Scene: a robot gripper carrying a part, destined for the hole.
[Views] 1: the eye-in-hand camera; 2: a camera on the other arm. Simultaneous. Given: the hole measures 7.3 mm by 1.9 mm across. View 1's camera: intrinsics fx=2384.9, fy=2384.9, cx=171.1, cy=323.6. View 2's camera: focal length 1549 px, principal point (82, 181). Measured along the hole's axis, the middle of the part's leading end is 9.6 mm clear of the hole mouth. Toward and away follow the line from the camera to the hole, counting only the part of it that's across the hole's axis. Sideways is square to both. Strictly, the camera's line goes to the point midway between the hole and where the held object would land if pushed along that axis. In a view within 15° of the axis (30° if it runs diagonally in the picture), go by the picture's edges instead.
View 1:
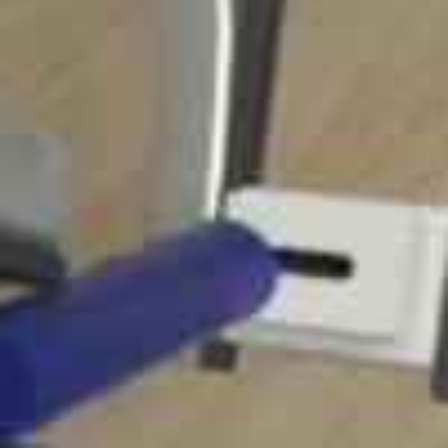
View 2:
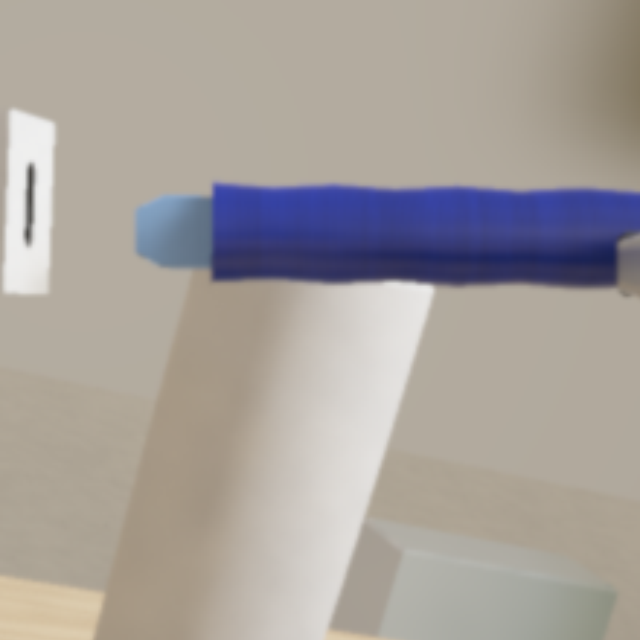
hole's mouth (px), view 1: (309, 263)
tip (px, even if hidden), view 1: (249, 258)
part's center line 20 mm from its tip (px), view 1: (165, 297)
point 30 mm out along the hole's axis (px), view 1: (198, 211)
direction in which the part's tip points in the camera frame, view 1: [0.33, -0.17, 0.93]
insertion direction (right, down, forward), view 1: [0.32, 0.10, 0.94]
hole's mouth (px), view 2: (29, 204)
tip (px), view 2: (135, 231)
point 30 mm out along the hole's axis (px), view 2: (367, 208)
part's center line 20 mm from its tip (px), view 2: (367, 234)
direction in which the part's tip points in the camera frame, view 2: [-1.00, -0.01, 0.08]
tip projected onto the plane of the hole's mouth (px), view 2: (33, 229)
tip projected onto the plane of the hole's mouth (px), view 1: (283, 272)
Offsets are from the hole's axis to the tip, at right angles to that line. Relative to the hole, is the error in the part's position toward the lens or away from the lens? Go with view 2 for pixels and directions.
Away from the lens
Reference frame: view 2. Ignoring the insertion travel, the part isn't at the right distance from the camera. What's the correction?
Bring it closer to the camera.
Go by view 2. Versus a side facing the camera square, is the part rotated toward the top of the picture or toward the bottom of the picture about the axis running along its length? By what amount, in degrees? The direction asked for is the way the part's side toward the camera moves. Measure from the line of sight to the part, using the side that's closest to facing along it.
up, 8 degrees
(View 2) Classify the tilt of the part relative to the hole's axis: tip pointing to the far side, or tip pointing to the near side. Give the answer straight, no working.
near side
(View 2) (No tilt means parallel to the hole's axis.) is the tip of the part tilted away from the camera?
no
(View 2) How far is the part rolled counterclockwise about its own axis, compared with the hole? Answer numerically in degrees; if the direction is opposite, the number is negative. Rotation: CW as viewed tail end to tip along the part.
-5
